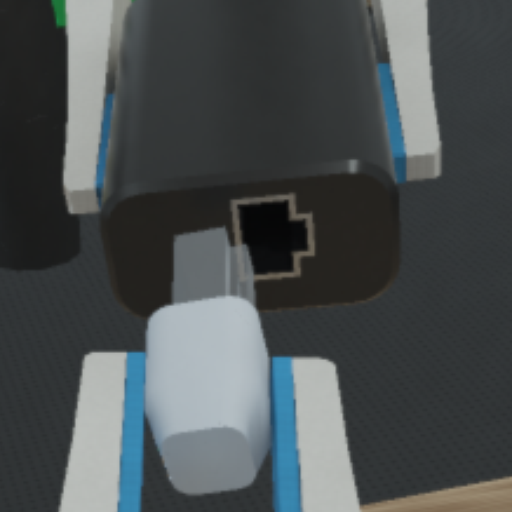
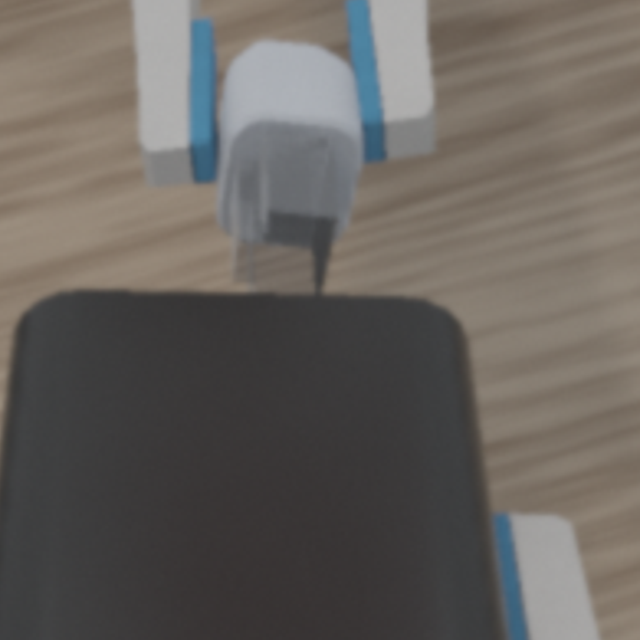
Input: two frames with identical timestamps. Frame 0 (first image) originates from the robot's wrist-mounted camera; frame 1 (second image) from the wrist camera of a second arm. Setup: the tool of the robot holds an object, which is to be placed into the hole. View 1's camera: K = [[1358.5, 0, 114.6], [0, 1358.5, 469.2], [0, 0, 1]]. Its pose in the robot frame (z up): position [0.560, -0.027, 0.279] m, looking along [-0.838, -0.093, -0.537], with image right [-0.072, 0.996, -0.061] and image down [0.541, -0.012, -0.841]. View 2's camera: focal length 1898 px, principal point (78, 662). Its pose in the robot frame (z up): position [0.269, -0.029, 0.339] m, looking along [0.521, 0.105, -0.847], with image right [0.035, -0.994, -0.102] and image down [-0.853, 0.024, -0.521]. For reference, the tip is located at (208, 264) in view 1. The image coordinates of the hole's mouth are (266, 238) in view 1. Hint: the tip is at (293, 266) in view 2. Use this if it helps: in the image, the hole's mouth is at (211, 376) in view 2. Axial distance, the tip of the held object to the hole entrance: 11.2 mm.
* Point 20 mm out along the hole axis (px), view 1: (269, 327)
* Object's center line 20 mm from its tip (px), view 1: (208, 369)
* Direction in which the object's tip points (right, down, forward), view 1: [0.05, -0.74, 0.67]
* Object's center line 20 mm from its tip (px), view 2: (287, 160)
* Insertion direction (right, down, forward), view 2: [-0.05, 0.74, -0.67]
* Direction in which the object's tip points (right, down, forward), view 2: [-0.05, 0.69, -0.72]
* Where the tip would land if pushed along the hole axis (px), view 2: (295, 340)
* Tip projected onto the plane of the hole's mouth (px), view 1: (209, 217)

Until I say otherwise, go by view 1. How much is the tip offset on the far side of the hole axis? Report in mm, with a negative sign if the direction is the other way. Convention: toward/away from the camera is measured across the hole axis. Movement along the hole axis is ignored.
-3.8

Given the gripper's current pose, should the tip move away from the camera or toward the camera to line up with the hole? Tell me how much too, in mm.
Away, 3.8 mm

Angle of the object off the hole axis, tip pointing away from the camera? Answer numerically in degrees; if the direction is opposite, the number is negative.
-4

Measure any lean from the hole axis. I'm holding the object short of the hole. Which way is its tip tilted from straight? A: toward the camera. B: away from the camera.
A

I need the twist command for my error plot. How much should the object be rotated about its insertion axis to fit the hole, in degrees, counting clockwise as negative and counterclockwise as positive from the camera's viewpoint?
-6°

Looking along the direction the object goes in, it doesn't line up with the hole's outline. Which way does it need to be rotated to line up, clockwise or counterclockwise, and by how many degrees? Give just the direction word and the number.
clockwise 6

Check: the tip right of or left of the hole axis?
Left

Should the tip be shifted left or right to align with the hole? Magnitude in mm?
Right, 7.8 mm

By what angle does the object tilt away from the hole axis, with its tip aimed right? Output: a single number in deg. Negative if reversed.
0
